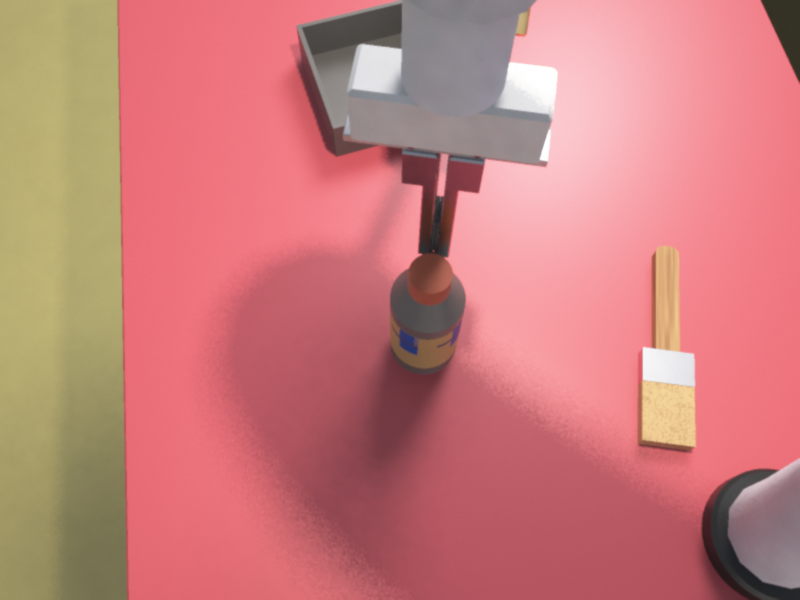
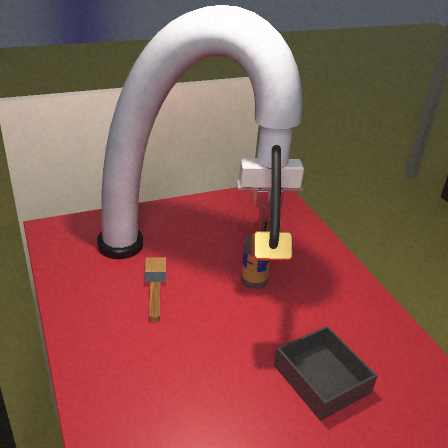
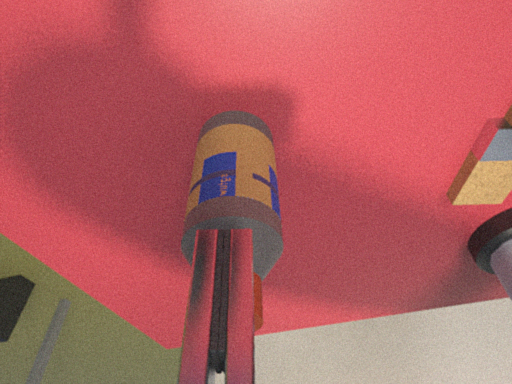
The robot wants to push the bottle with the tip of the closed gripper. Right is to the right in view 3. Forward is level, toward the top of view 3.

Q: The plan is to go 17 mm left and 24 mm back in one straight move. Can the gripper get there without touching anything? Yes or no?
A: No
